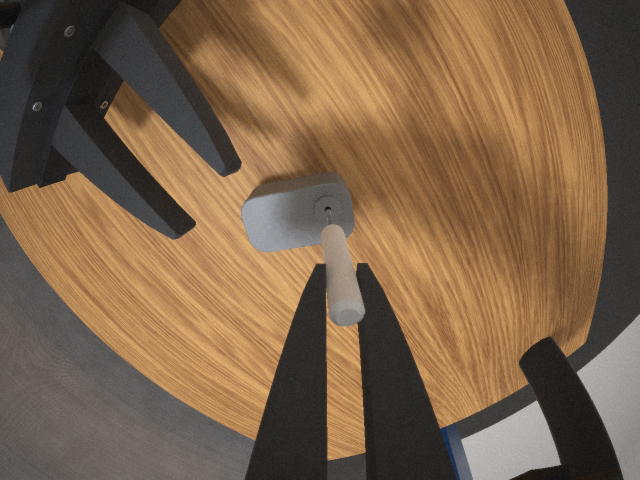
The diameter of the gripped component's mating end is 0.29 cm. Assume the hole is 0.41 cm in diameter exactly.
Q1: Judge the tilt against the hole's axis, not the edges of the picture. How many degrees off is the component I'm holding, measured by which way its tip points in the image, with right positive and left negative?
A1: -2°
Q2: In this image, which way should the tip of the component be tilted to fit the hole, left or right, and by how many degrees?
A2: Right, 2 degrees
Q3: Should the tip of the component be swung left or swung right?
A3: It should be swung right.
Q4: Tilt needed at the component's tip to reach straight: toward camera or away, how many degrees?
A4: Toward, 2°
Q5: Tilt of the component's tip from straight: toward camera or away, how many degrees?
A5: Away, 2°
